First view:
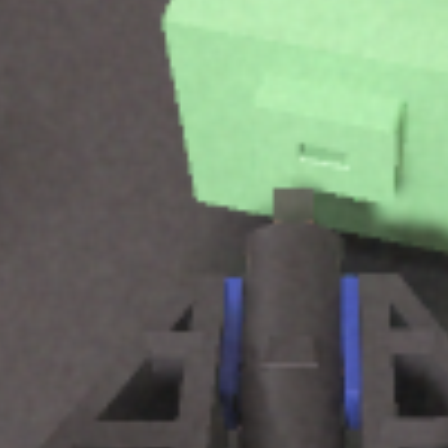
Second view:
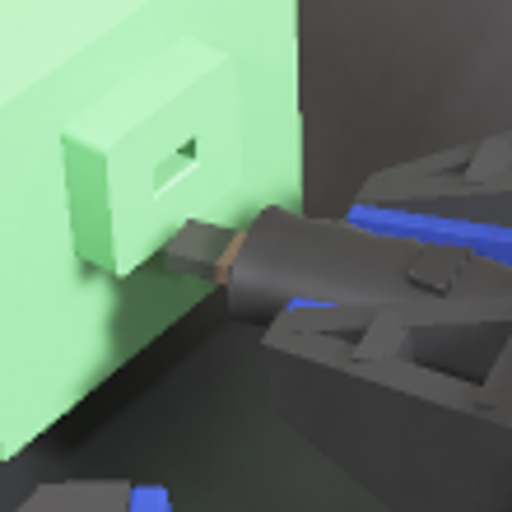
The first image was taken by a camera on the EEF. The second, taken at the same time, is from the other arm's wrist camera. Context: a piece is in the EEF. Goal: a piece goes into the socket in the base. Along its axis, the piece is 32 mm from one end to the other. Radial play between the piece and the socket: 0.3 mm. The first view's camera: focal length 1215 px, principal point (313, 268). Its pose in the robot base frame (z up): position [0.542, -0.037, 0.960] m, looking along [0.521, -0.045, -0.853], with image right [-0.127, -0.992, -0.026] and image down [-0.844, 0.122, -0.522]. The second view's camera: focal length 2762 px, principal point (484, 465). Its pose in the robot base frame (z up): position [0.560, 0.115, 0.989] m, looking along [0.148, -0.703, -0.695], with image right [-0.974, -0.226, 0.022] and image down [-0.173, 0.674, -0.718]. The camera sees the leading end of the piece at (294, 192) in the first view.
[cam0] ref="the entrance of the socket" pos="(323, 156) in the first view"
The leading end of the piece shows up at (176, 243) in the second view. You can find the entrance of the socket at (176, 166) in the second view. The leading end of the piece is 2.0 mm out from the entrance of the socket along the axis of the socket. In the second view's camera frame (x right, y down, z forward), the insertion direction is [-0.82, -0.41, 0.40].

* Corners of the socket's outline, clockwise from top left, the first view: (300, 145), (346, 154), (347, 168), (301, 159)
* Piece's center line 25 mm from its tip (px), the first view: (291, 400)
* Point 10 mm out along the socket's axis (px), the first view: (299, 233)
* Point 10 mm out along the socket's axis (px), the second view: (278, 214)
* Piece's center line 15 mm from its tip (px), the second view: (354, 288)
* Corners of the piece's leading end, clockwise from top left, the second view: (187, 217), (189, 235), (164, 269), (163, 251)
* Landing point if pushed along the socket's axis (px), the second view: (156, 233)
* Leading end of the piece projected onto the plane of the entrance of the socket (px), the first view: (299, 178)
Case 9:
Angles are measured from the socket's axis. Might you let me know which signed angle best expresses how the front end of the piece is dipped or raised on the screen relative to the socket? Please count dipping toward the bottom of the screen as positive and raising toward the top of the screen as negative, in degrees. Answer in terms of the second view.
+11°
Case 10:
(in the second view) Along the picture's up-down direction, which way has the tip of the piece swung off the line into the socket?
Downward
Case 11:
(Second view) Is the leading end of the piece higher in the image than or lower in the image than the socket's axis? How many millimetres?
Lower, 5.4 mm
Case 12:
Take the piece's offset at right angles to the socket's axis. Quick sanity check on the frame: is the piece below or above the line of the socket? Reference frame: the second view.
Below
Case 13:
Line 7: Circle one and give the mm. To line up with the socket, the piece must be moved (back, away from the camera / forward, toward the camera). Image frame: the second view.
Forward, toward the camera, 1.6 mm
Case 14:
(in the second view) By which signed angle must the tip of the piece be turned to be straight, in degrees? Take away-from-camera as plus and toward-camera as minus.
+10°
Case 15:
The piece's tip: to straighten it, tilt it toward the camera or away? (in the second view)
Away, by 10°.
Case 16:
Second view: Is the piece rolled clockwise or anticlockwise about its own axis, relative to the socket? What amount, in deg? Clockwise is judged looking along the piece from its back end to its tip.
Unclear from this view: probably between 8° clockwise and 21° anticlockwise. A closer look or another angle would help.
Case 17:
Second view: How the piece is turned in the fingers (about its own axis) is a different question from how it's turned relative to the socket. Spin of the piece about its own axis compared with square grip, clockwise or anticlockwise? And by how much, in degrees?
Hard to tell from this view: somewhere between 6° clockwise and 23° anticlockwise. A closer look or another angle would help.
